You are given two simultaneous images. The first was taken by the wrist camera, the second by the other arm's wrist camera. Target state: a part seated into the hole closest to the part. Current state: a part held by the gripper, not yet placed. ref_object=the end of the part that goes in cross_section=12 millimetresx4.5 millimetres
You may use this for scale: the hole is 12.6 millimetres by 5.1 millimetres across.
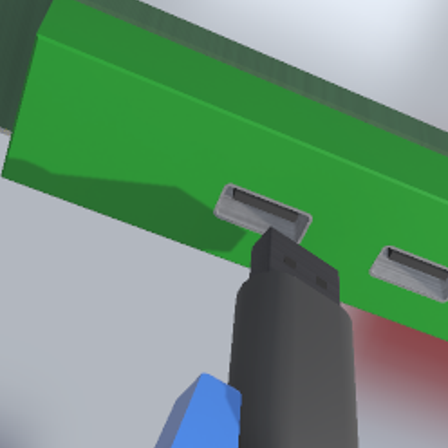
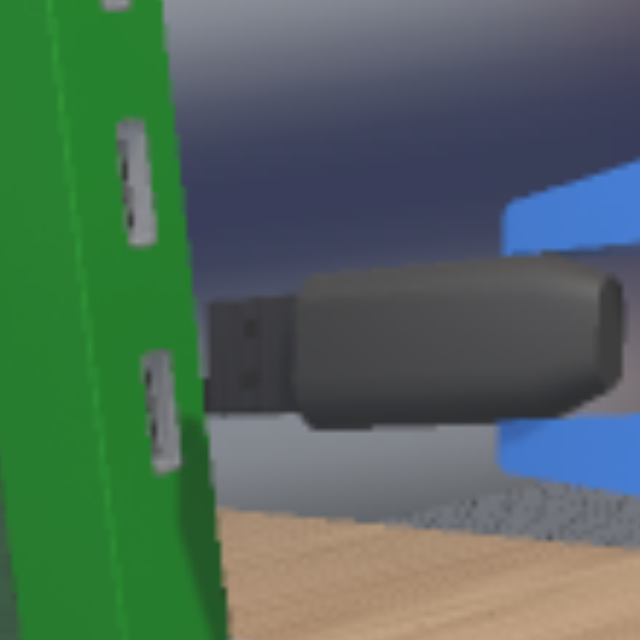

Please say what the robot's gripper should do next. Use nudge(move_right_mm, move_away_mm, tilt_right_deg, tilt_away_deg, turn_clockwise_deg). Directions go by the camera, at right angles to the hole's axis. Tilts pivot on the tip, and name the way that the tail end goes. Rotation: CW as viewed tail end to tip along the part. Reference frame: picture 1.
nudge(-4.8, -2.1, 0, 0, -14)
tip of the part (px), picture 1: [295, 259]
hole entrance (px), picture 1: [262, 215]
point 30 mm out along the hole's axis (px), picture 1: [254, 352]
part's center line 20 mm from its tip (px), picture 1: [293, 352]
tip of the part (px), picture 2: [215, 360]
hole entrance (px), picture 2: [162, 412]
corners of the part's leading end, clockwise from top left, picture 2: [205, 301], [227, 306], [225, 417], [203, 414]
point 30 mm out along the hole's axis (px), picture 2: [410, 398]
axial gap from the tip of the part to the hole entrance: 7.3 mm
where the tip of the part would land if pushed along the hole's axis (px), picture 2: [157, 363]
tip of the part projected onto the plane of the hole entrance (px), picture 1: [296, 229]
